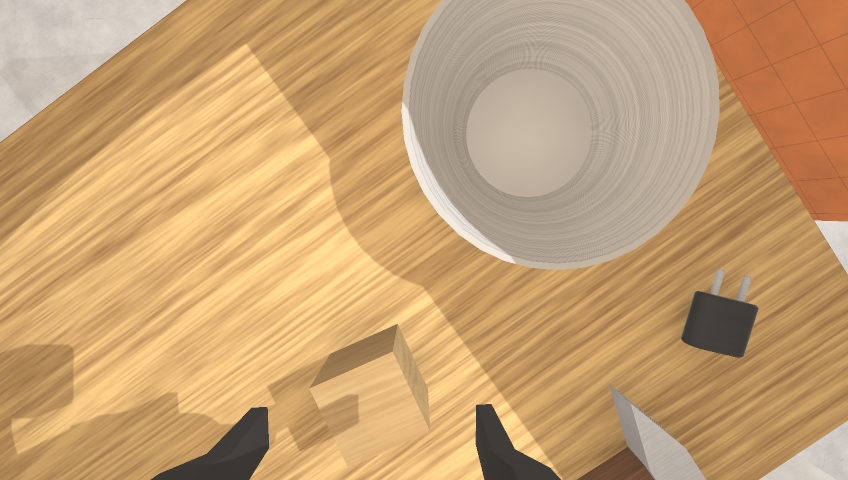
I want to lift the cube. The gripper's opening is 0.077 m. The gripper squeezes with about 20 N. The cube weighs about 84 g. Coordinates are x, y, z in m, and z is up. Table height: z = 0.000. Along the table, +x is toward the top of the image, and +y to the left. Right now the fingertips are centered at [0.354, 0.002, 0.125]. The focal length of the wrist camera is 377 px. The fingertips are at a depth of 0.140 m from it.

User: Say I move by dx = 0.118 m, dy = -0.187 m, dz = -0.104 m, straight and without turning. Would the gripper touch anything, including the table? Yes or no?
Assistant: Yes

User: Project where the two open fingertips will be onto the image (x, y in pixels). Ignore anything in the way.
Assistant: [627, 149] and [748, 149]

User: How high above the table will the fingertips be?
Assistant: 0.020 m

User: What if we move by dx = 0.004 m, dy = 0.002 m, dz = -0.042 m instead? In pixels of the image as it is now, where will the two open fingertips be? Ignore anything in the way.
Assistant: [297, 370] and [457, 368]

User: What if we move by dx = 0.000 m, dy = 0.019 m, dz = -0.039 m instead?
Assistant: [261, 380] and [424, 378]

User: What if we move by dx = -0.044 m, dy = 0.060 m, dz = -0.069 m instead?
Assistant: [211, 432] and [349, 430]
